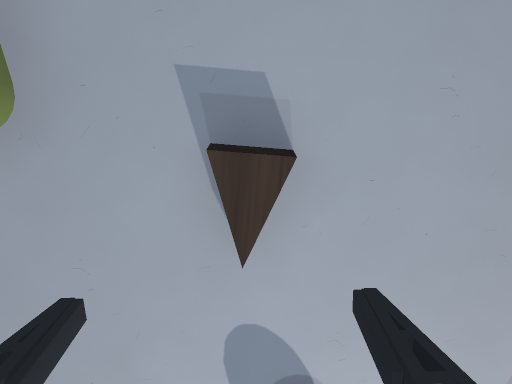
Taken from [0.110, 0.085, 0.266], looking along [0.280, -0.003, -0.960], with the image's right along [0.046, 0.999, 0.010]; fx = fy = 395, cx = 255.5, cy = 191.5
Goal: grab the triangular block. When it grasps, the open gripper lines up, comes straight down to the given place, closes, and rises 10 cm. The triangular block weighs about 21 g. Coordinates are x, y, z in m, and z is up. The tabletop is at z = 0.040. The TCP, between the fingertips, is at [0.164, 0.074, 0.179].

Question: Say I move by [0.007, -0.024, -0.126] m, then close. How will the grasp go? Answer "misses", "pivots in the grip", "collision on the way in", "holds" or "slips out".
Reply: collision on the way in

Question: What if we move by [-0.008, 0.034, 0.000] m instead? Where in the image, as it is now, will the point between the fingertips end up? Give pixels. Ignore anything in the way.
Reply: [355, 268]
